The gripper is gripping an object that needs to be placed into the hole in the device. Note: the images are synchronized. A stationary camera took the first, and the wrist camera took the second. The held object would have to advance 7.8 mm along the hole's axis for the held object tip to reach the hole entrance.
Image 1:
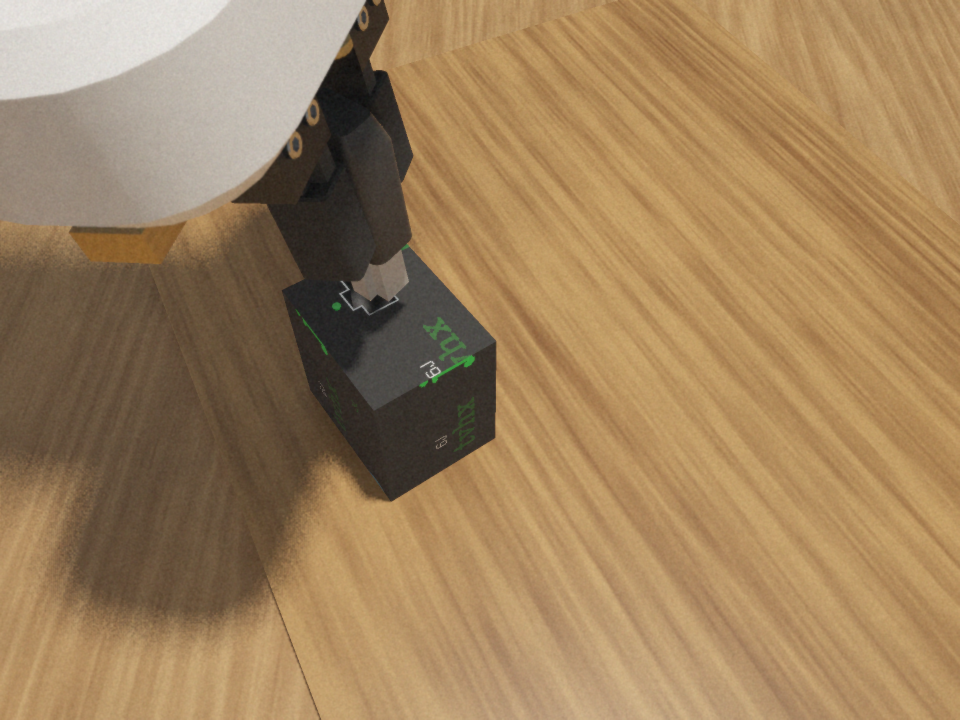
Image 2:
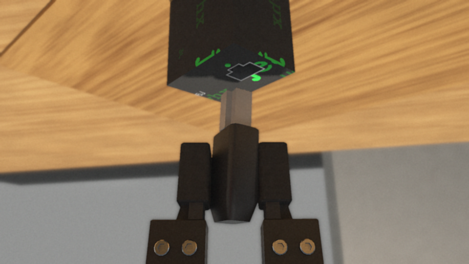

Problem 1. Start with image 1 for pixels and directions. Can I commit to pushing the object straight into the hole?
No. Swing the object's tail end 5° right, pivoting on its tip. Twist it 15° clockwise, as seen from its tail end. Shift the object 3 mm left and 5 mm to the far side. Then push it straight in.
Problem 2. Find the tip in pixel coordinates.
[379, 280]
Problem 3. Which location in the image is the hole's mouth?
[369, 290]
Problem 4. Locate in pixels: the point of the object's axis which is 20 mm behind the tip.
[361, 216]
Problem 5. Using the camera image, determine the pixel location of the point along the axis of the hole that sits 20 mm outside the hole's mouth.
[359, 227]
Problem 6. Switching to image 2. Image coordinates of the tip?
[237, 95]
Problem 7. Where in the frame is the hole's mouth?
[245, 71]
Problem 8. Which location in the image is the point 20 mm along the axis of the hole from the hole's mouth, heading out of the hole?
[246, 122]
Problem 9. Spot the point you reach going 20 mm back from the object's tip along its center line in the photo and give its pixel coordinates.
[234, 145]
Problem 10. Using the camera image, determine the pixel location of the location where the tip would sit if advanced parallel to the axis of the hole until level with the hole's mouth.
[236, 77]
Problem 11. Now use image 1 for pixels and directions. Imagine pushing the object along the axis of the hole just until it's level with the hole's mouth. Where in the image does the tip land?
[383, 303]
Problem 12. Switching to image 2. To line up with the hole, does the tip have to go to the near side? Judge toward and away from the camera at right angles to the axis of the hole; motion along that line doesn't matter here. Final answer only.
yes
